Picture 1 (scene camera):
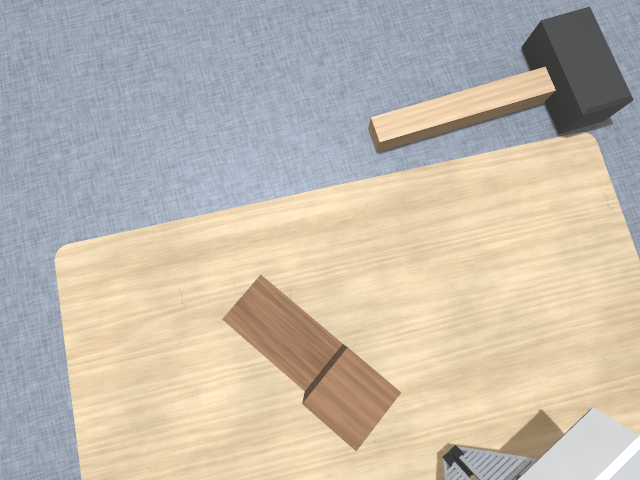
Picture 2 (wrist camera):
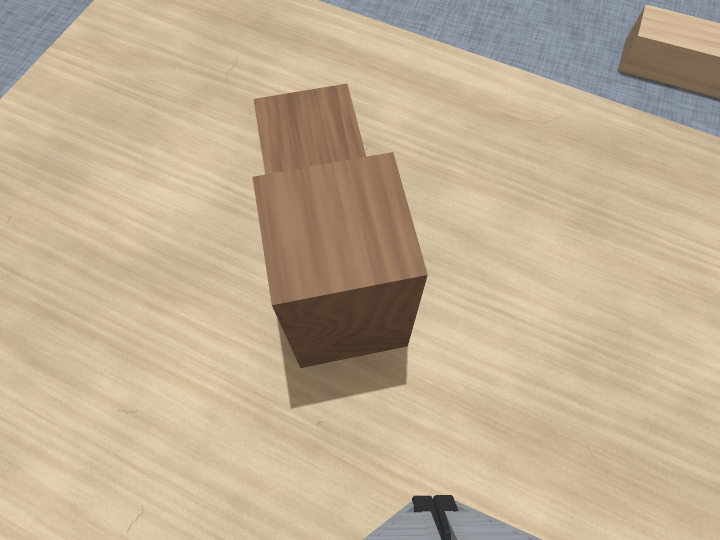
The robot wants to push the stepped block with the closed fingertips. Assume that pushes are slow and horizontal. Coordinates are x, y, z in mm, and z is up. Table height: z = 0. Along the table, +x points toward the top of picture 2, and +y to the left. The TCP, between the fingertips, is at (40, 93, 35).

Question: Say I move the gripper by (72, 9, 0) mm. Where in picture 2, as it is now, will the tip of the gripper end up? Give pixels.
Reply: (396, 282)

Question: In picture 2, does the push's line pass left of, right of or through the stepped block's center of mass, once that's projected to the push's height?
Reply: Right of it

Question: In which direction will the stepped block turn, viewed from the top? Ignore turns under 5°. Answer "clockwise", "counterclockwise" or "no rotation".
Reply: counterclockwise

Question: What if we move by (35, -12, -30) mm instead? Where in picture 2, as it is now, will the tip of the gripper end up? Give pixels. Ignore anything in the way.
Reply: (450, 402)

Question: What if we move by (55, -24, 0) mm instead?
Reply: (494, 329)
